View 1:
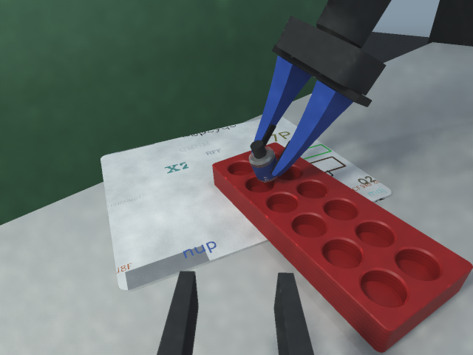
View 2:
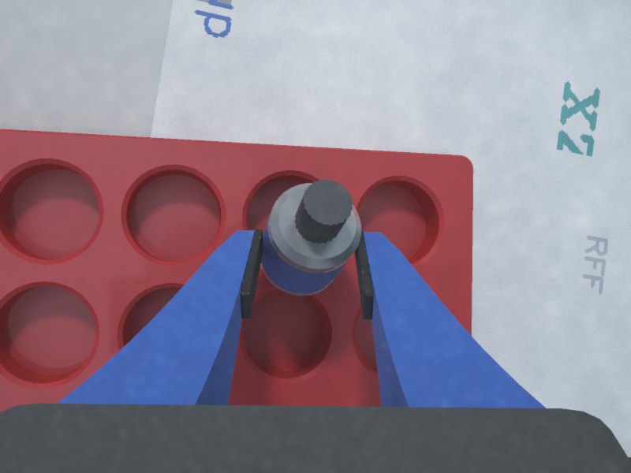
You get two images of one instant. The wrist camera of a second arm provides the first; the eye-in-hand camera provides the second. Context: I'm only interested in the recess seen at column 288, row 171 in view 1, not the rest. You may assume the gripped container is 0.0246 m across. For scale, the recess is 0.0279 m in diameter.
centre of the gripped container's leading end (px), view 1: [268, 174]
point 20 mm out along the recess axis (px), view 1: [289, 154]
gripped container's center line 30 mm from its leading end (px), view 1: [259, 152]
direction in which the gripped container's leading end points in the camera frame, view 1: [0.36, 0.66, 0.66]
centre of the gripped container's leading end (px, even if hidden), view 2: [298, 258]
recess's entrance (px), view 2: [289, 333]
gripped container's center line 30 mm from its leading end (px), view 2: [319, 218]
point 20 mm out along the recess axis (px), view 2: [300, 343]
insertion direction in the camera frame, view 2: [-0.20, 0.03, 0.98]
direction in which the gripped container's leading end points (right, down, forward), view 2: [-0.21, 0.38, 0.90]
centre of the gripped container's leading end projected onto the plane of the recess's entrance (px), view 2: [295, 258]
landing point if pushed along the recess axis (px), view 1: [268, 178]

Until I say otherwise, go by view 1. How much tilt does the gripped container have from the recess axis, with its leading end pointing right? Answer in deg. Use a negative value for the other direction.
+16.4

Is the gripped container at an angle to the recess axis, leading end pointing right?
yes

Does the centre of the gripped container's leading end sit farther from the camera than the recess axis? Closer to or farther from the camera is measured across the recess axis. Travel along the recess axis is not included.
no

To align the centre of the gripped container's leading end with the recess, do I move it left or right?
right

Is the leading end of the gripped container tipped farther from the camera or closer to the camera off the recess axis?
farther
